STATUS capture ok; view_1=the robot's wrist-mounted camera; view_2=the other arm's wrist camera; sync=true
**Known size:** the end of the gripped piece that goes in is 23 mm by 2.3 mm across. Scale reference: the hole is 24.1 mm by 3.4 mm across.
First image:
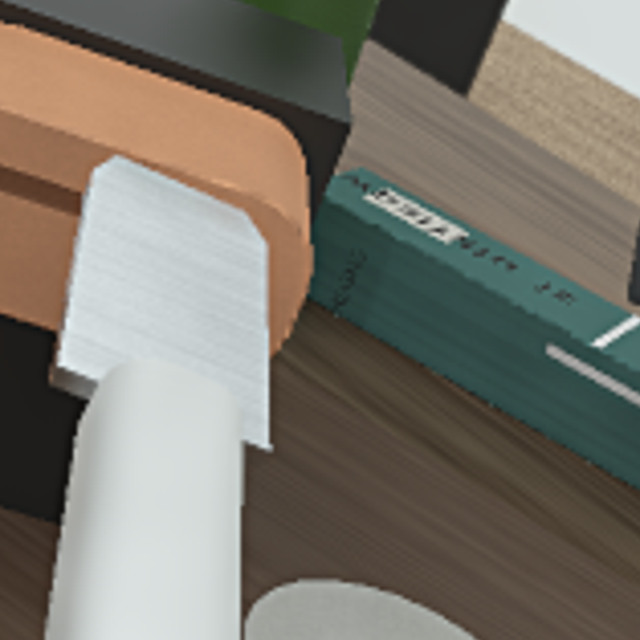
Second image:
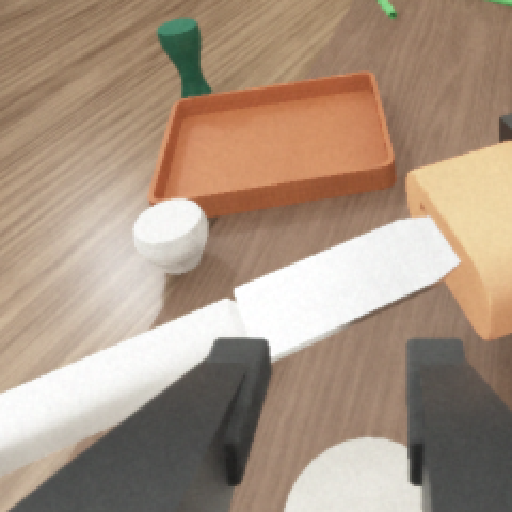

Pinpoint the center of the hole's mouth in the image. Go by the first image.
(64, 199)
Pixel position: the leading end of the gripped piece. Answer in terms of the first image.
(179, 187)
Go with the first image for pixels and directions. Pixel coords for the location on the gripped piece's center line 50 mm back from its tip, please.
(162, 394)
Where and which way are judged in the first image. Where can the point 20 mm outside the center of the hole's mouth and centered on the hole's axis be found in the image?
(46, 259)
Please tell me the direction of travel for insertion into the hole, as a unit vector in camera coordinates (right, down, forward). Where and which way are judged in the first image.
[-0.01, -0.42, 0.91]
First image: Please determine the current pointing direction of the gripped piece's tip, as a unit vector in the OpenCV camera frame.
[-0.02, -0.50, 0.87]
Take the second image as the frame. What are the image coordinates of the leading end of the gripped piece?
(444, 239)
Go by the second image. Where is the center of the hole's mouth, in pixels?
(436, 228)
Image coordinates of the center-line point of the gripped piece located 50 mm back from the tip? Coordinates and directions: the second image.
(263, 319)
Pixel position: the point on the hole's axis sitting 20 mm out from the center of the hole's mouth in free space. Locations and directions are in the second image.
(370, 250)
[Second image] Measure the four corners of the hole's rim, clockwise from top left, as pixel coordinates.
(419, 200), (453, 250), (454, 259), (420, 208)
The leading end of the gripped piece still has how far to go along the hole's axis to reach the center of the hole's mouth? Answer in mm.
2.7 mm
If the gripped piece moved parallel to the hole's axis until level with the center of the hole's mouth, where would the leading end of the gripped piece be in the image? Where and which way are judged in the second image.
(454, 236)
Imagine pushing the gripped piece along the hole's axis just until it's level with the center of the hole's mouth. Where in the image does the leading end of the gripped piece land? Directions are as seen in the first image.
(180, 180)
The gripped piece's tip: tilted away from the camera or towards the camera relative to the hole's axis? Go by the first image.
towards
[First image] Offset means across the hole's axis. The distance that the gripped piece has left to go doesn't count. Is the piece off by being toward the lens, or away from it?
Toward the lens, 6.2 mm.
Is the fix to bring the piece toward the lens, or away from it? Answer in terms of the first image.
Away from the lens, 6.2 mm.
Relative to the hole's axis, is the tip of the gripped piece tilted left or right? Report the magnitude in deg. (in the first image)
left, 2°
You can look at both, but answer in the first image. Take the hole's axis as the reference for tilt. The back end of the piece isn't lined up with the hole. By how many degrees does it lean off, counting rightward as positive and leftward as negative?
+2°
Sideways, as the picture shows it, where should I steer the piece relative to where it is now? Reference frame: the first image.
Further left
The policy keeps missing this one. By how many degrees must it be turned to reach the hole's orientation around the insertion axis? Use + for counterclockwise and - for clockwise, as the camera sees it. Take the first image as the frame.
6°
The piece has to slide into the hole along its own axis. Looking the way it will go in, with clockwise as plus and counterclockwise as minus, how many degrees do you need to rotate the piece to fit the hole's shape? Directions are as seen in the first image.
-6°
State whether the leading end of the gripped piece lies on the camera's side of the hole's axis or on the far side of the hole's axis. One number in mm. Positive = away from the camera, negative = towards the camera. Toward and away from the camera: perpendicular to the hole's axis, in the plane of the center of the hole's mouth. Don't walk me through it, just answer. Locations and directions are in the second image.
-14.7
